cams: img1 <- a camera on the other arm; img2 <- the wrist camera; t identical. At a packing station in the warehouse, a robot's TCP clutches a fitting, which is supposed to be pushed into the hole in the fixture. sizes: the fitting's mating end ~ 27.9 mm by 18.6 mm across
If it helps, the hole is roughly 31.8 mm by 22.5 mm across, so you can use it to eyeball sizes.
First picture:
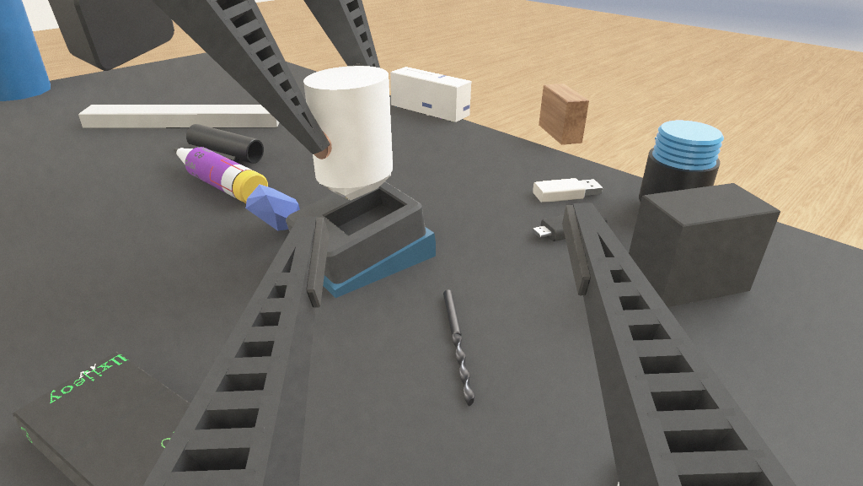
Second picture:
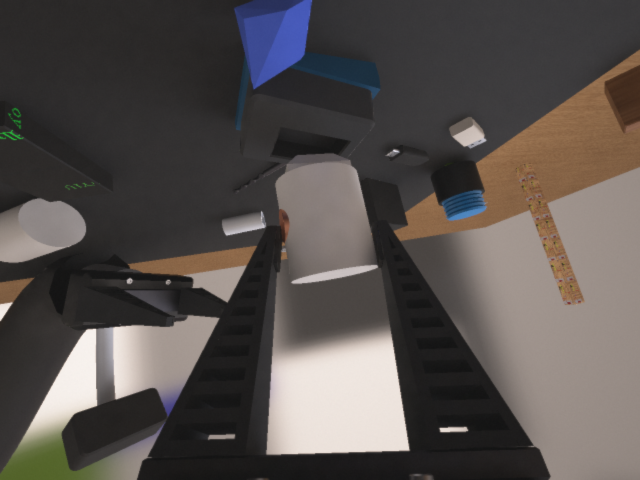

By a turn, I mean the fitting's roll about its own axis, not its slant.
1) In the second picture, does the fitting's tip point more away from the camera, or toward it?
Away
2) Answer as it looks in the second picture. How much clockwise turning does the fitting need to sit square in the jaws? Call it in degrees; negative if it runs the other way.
-14
